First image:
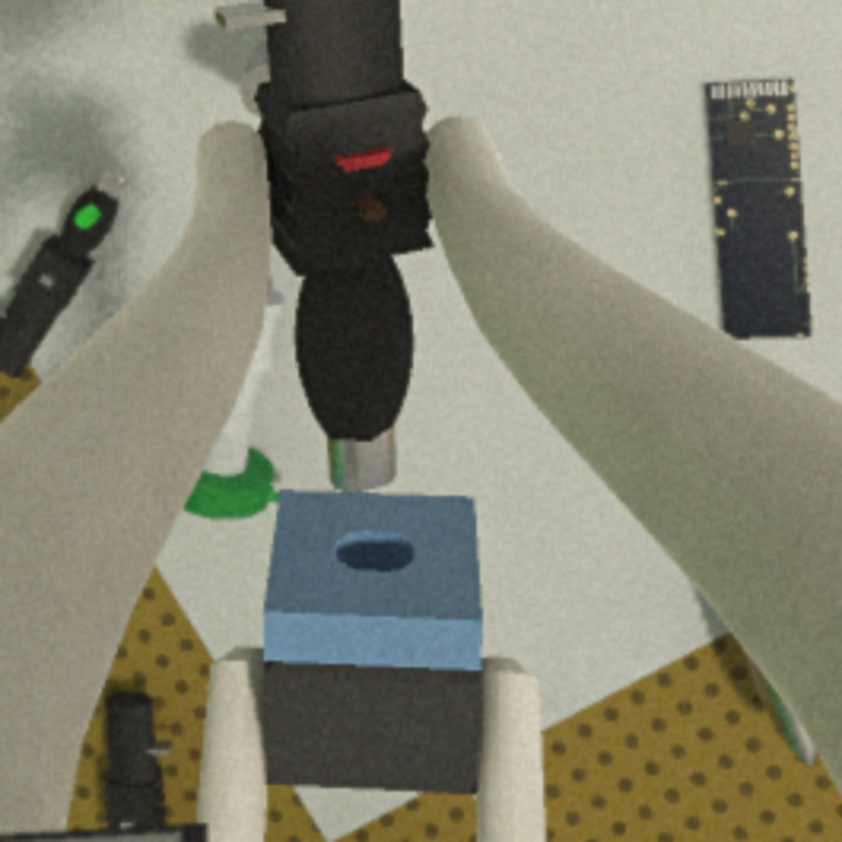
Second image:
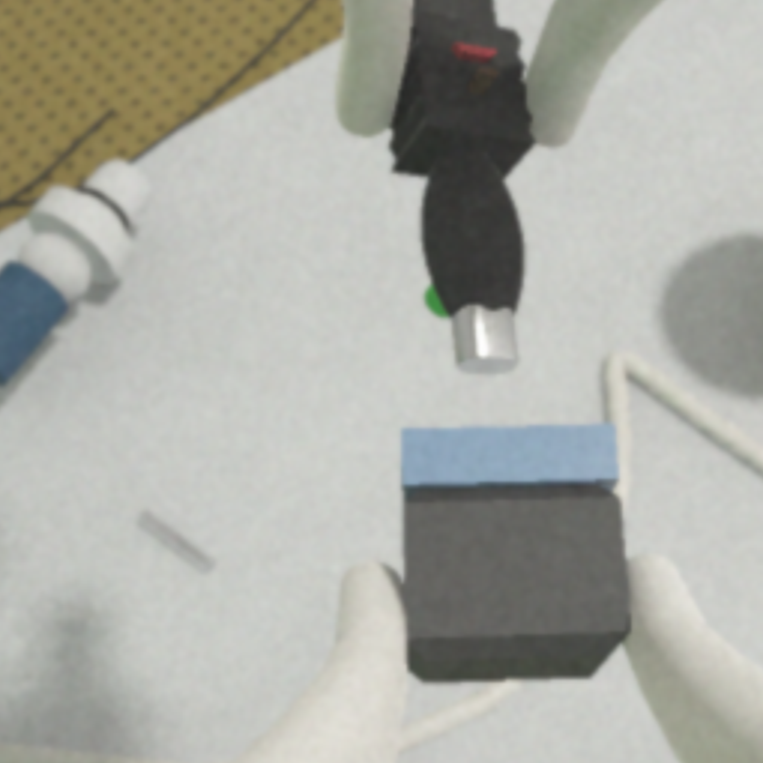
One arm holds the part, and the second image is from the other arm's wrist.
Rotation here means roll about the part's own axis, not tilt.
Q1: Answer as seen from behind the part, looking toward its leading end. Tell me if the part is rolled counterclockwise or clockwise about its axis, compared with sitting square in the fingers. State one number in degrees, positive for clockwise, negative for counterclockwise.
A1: -15
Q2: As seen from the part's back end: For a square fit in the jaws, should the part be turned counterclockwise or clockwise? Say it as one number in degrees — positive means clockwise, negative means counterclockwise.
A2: 15
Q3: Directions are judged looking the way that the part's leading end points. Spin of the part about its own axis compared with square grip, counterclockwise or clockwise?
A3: Counterclockwise
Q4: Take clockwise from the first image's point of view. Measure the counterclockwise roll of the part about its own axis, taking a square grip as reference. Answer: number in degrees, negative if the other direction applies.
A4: 15
